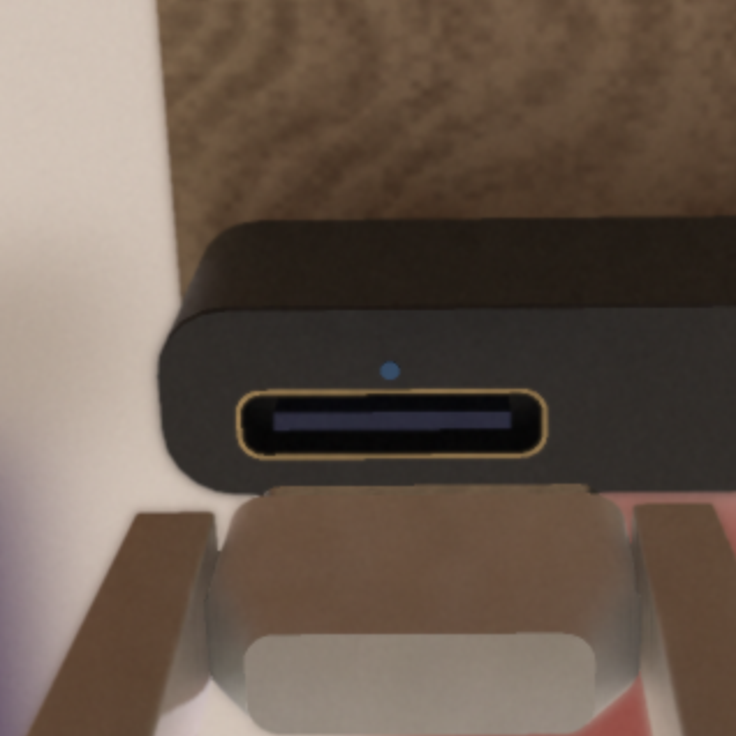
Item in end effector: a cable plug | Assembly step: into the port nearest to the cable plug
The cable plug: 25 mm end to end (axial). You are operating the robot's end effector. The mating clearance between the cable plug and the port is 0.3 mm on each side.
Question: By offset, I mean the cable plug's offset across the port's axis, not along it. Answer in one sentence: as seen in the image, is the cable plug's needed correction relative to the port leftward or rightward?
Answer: Its needed correction is leftward.
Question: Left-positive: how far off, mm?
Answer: -4.4 mm
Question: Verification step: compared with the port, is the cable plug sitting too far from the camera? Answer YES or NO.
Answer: NO
